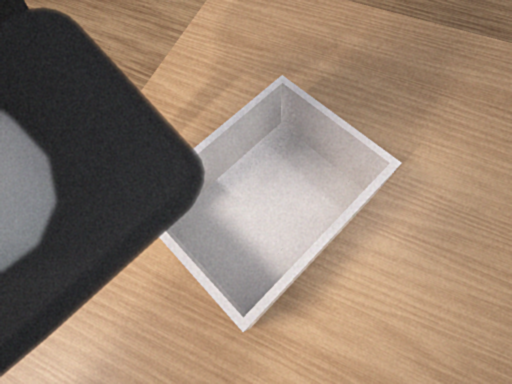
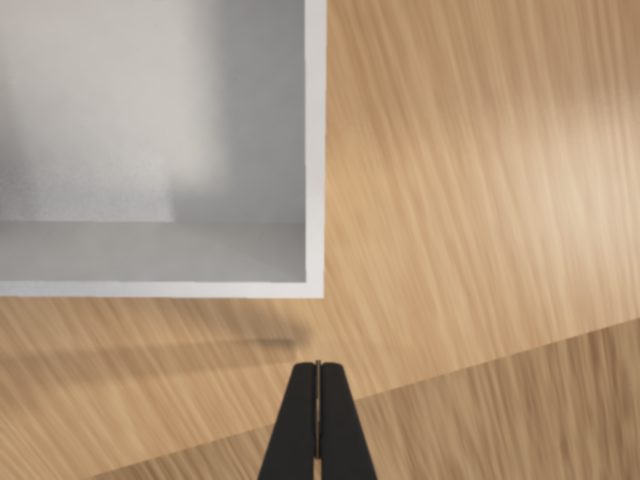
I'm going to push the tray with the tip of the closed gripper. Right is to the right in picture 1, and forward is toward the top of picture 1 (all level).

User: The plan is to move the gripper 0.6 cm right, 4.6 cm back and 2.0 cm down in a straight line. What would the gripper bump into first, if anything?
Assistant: The table
